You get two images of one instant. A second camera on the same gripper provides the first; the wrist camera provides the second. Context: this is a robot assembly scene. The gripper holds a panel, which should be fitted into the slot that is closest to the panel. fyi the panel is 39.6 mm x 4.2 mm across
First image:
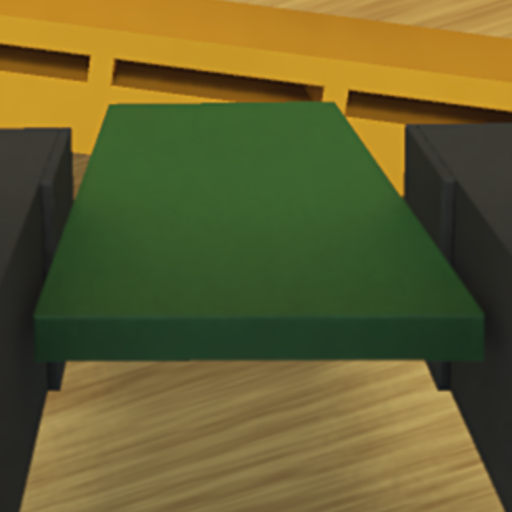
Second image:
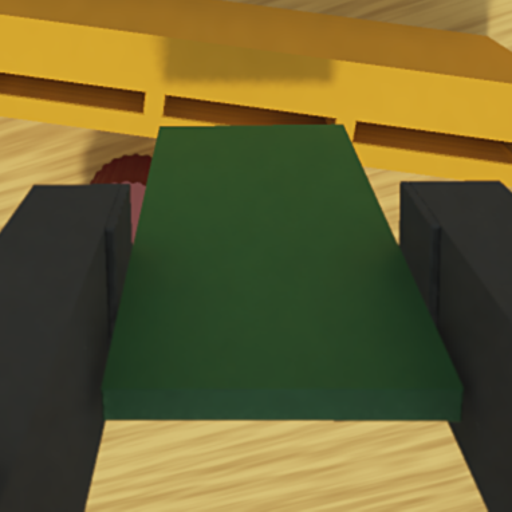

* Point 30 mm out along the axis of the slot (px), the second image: (251,165)
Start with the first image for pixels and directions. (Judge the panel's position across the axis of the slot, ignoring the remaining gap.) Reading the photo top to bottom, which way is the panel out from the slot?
Toward the bottom
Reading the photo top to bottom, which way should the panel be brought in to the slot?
Toward the top
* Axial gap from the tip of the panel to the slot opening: 15.2 mm
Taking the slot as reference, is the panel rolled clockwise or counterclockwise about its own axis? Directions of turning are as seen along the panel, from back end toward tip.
Counterclockwise
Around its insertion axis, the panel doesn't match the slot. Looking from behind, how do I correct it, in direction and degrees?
Clockwise by 9°
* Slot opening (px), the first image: (217,86)
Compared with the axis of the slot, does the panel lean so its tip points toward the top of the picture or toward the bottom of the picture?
Down
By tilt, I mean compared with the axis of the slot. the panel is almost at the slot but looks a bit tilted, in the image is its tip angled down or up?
its tip is angled down.
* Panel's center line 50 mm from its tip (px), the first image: (237,212)
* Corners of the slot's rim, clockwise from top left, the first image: (114,59), (324,87), (320,113), (111,86)
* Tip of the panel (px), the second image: (251,134)
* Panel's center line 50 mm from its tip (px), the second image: (264,254)
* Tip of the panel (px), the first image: (221,114)
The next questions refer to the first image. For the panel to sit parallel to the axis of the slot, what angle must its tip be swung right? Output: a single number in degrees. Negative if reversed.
-1
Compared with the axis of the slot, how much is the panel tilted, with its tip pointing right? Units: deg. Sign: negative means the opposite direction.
1
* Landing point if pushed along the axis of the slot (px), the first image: (216,93)
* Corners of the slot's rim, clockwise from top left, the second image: (165,95), (336,118), (332,139), (162,116)
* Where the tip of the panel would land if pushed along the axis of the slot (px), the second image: (249,112)
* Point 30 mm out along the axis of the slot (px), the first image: (227,131)
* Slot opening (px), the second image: (249,117)
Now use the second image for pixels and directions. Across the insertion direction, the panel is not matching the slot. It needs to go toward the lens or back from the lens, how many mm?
Back from the lens, 1.2 mm.
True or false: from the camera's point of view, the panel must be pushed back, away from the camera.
True
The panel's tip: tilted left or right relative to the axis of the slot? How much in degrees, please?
Left, 1°
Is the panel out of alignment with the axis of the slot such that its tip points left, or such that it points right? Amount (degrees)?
Left, 1°
